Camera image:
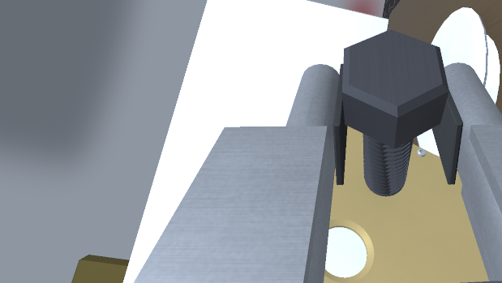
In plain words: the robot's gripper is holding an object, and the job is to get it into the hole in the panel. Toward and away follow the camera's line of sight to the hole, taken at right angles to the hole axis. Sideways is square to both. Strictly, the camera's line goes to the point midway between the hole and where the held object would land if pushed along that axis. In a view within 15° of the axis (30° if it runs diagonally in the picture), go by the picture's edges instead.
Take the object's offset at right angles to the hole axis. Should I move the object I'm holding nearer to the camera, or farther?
I should move it nearer.

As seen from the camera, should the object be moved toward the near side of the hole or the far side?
near

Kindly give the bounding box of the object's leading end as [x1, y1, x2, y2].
[365, 158, 404, 195]

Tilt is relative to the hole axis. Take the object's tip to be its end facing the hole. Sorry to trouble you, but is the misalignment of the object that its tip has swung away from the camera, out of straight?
Yes

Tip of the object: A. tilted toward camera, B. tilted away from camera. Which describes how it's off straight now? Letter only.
B

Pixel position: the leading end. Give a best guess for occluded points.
[385, 176]

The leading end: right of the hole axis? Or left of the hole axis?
Right

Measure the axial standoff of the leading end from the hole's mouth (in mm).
10 mm

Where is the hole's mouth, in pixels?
[343, 248]

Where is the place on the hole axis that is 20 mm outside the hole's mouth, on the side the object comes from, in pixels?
[357, 212]

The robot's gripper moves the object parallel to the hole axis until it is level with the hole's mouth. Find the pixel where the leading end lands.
[377, 193]
